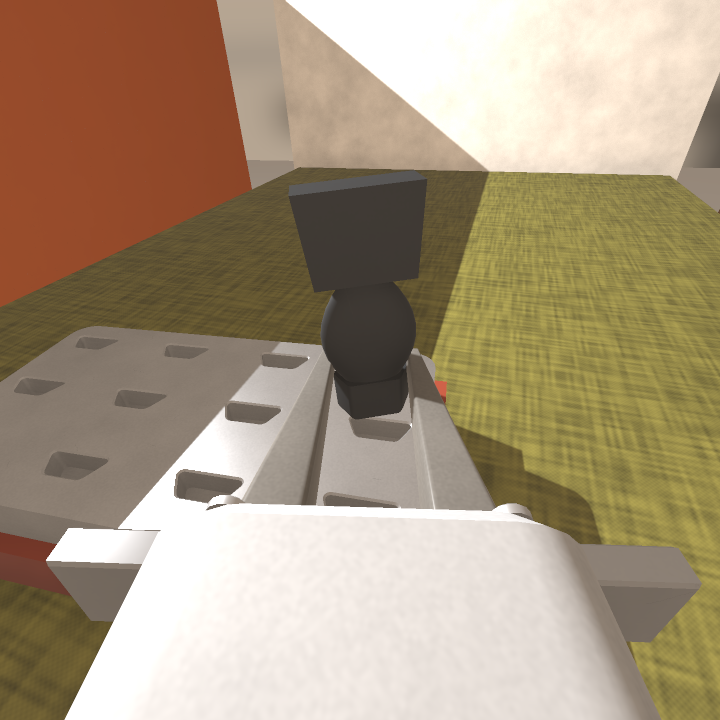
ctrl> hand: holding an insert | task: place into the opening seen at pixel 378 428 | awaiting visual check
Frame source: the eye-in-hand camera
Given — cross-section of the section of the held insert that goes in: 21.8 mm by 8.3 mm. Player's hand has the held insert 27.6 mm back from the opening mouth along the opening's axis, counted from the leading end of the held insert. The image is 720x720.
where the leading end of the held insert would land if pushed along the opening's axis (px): (376, 467)
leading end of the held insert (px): (375, 407)
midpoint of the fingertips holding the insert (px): (370, 354)
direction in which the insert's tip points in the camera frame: [0.09, 0.82, 0.57]

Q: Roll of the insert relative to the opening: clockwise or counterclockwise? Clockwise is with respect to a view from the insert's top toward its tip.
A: counterclockwise

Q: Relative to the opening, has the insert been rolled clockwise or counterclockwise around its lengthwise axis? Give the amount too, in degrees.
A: 20 deg counterclockwise
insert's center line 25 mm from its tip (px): (369, 336)

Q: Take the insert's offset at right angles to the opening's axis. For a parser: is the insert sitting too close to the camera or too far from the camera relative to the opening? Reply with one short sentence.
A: It is too close to the camera.

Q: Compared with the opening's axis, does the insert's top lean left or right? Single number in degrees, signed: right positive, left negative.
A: -3

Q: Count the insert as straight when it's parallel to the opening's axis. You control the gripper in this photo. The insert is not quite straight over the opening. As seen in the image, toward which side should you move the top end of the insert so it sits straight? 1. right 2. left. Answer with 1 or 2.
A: 1
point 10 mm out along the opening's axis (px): (378, 409)

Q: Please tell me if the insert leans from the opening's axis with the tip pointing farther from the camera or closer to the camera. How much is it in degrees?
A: 1 deg closer

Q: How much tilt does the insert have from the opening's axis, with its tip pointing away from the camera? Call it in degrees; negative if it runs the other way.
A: -1

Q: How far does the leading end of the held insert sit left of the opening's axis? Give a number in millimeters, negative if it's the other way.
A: 1

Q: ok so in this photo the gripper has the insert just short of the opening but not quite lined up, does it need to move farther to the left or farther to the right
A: farther to the right
